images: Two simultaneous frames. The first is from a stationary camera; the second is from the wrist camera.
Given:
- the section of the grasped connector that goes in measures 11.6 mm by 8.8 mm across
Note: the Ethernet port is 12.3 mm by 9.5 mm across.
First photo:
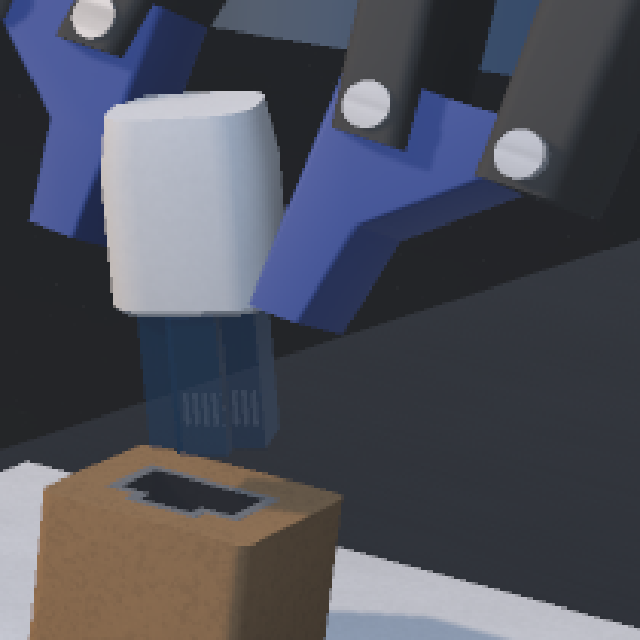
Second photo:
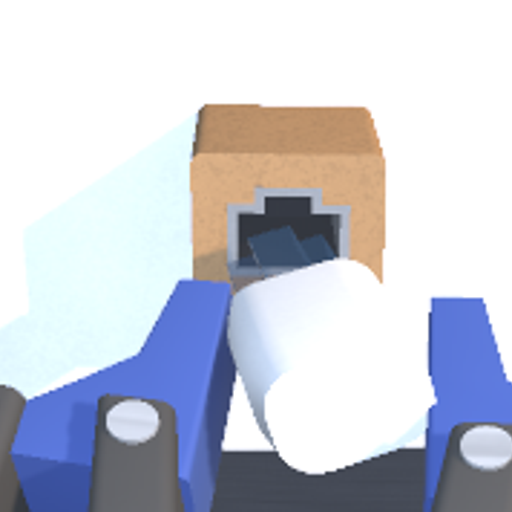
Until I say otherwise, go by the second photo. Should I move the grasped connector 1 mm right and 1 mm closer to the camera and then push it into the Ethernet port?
Not yet. Swing the grasped connector's tail end 9° left and 6° farther from the camera, pivoting on its tip. Twist it 15° clockwise, as seen from its tail end. Then make that move, and push it straight in.

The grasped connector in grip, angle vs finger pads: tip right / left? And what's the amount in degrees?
17° left
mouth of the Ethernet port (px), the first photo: (193, 492)
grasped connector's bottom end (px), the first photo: (215, 439)
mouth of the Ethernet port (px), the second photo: (288, 240)
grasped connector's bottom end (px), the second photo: (281, 273)
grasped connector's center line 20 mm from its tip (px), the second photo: (316, 342)
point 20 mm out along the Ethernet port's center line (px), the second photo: (294, 322)
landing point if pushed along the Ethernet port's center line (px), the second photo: (279, 252)
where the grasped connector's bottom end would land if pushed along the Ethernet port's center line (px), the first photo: (209, 491)
